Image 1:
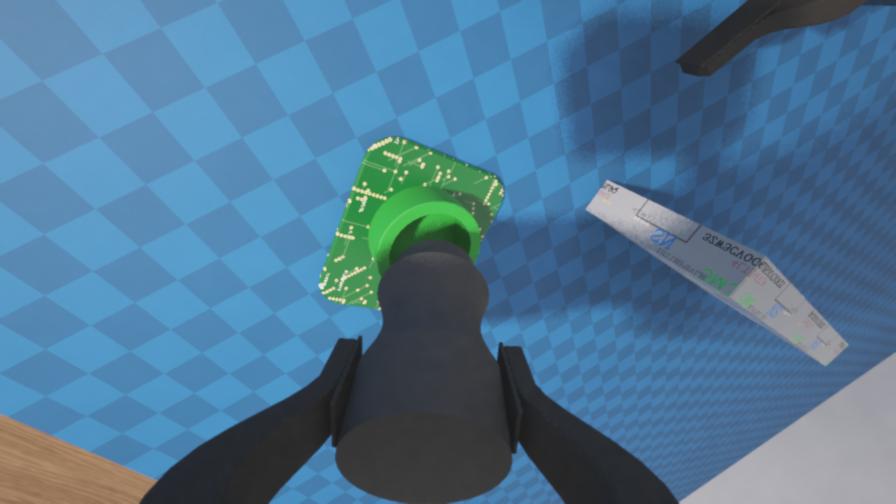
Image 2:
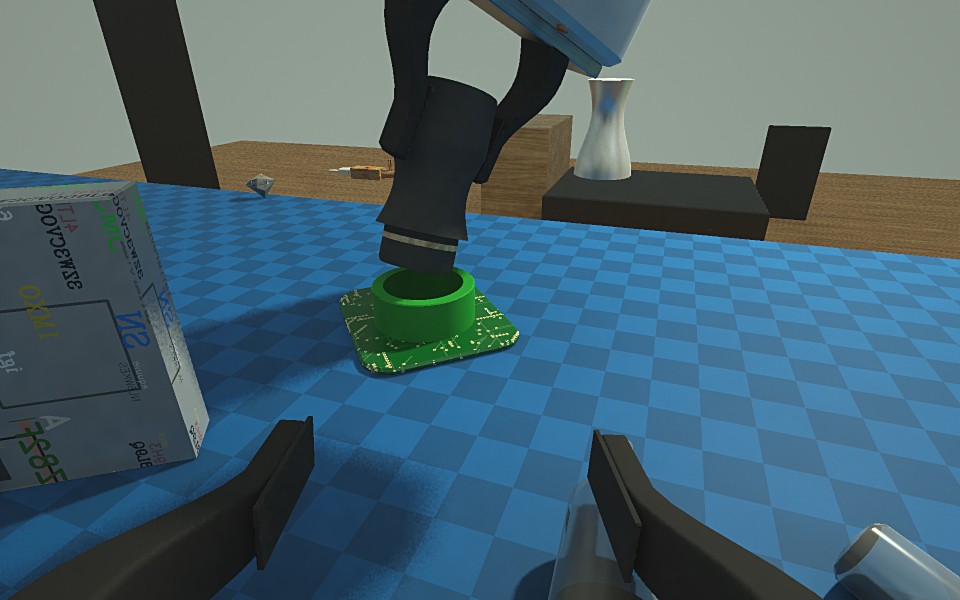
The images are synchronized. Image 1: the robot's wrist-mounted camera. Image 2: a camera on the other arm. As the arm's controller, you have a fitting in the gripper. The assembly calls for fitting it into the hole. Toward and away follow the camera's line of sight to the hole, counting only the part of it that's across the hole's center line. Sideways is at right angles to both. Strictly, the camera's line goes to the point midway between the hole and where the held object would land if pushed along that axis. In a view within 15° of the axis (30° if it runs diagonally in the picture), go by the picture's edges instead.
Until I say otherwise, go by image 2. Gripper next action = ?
Swing the fitting's rear end 15° to the left and 16° toward the viewer, pivoting on its tip. Move the fitting 2.9 mm to the right and 4.4 mm toward the viewer. Then guide it straight in.
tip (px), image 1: (434, 272)
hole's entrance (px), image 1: (431, 253)
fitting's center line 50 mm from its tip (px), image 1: (428, 386)
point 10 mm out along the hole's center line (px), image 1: (440, 266)
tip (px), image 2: (415, 266)
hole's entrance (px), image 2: (423, 282)
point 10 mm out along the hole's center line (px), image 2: (421, 259)
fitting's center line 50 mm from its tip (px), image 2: (439, 143)
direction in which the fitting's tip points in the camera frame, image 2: [-0.21, 0.97, 0.15]
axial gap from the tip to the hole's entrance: 5.5 mm
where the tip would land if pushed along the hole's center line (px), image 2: (416, 278)
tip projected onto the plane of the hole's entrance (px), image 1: (430, 264)
